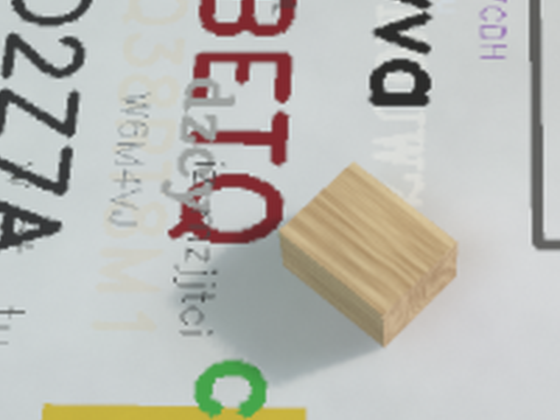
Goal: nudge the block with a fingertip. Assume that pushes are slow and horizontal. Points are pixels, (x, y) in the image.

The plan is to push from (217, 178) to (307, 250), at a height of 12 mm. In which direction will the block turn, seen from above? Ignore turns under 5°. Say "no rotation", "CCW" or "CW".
CCW
